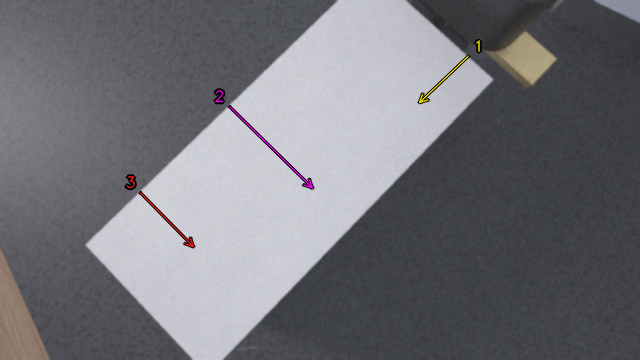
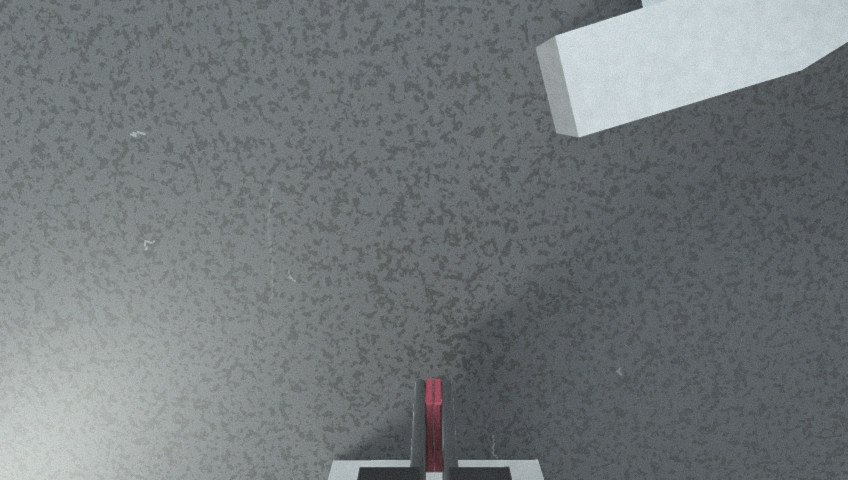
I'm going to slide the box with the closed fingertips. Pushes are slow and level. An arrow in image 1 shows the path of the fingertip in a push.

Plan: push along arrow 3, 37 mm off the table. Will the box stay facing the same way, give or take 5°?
No

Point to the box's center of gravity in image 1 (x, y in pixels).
(299, 174)
